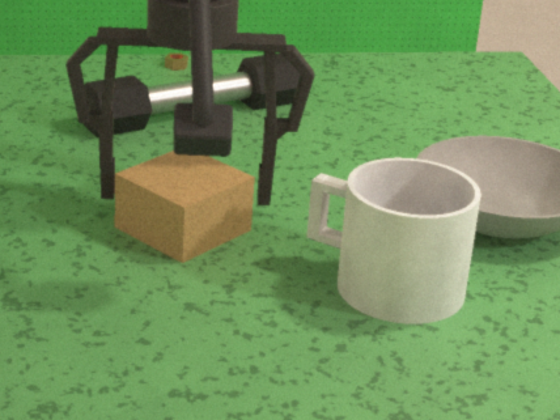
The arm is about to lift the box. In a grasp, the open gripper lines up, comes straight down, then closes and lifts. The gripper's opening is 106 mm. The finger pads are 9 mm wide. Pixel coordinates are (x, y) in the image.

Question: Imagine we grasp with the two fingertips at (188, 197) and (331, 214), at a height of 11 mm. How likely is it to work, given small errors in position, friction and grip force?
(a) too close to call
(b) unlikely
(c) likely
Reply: b
